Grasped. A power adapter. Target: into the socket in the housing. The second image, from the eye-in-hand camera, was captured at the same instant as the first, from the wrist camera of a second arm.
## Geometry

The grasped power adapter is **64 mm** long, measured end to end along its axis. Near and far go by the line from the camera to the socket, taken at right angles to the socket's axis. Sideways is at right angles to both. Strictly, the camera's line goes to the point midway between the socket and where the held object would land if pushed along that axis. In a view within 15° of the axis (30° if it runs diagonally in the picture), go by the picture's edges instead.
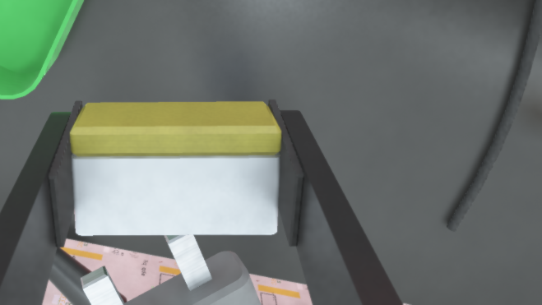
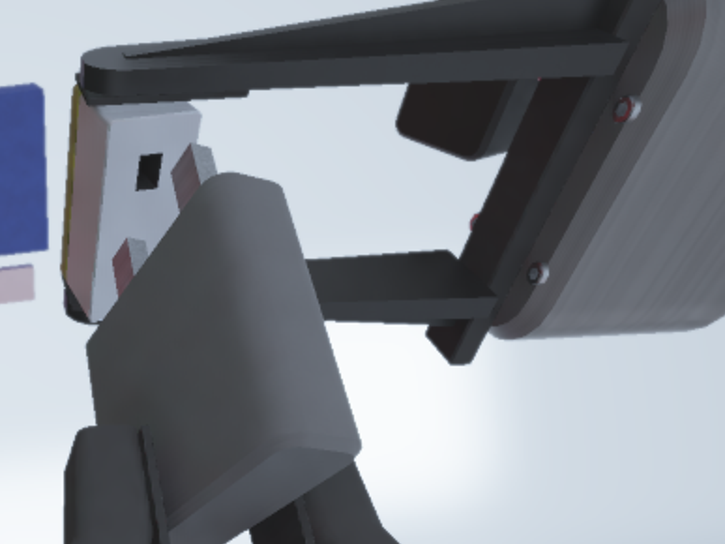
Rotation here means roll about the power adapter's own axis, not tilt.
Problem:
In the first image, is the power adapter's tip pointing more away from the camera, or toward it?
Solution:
Toward
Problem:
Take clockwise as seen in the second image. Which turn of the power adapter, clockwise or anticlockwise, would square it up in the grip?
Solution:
Anticlockwise
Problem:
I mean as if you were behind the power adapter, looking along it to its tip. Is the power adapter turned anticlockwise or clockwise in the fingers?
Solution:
Clockwise
